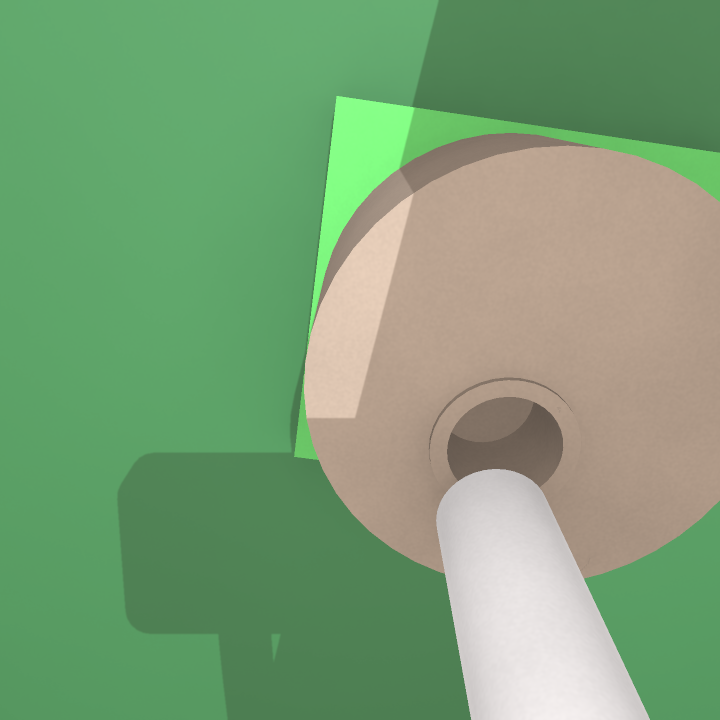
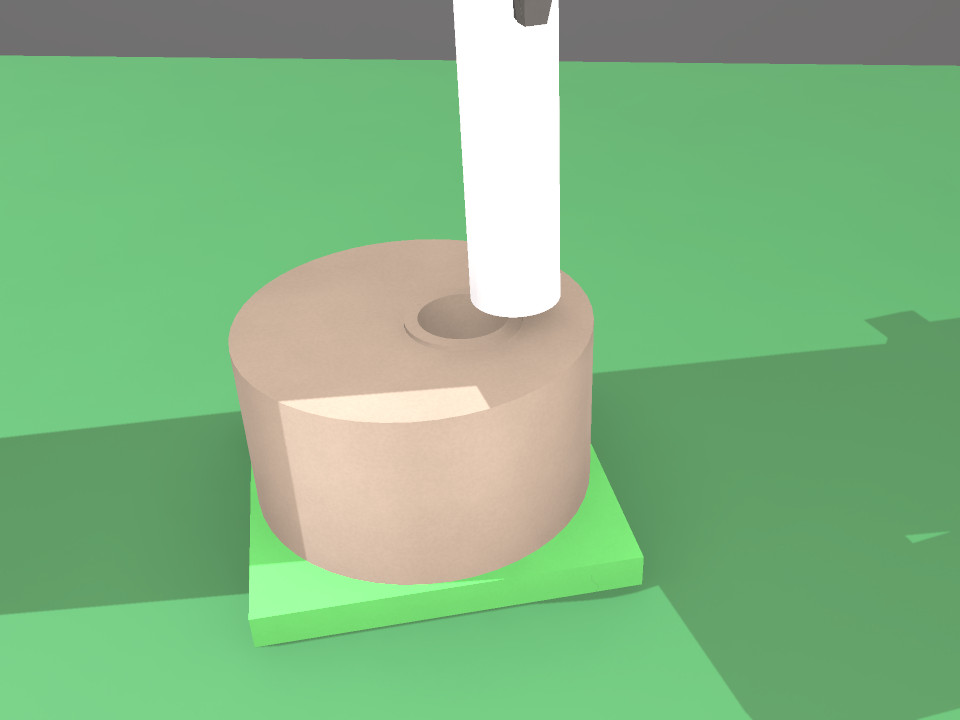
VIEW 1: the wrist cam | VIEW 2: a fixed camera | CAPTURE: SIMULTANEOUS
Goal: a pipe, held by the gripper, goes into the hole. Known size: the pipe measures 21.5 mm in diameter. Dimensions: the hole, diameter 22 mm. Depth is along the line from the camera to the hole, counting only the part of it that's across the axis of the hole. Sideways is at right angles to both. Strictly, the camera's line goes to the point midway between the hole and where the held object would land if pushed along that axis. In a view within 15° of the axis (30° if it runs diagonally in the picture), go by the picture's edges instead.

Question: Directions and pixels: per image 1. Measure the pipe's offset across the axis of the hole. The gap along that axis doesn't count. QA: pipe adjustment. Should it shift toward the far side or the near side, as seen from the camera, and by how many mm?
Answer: Near side, 11.1 mm
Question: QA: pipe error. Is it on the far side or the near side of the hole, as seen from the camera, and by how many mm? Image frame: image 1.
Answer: Far side, 11.1 mm
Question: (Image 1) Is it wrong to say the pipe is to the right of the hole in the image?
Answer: Yes
